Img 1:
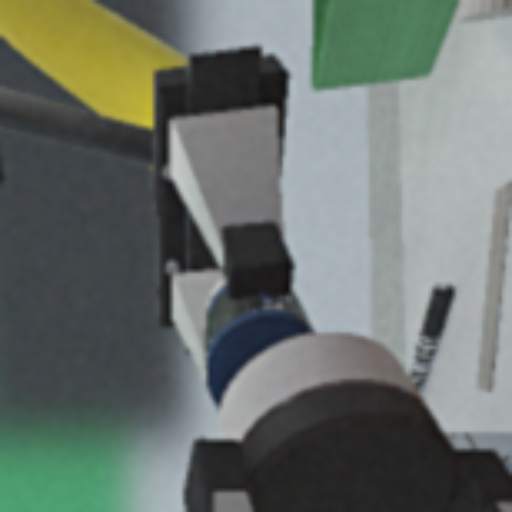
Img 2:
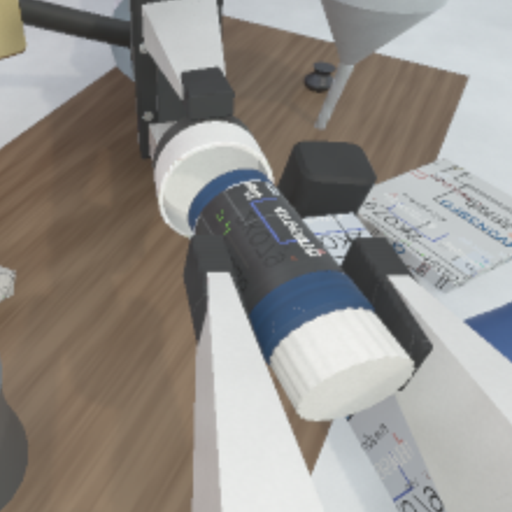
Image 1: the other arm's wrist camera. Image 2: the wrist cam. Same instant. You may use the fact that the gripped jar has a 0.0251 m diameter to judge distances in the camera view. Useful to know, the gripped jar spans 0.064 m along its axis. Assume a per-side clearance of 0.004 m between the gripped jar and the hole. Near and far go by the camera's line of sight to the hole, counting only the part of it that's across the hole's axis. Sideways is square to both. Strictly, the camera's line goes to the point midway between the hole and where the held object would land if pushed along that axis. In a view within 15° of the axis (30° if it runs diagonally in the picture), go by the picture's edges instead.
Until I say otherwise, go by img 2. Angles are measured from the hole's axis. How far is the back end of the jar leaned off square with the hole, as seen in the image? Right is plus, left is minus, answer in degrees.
10°

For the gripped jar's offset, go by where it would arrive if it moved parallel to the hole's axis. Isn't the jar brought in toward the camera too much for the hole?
Yes

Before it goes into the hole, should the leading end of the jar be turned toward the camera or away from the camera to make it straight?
away

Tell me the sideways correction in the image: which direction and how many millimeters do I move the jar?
Left, 3 mm
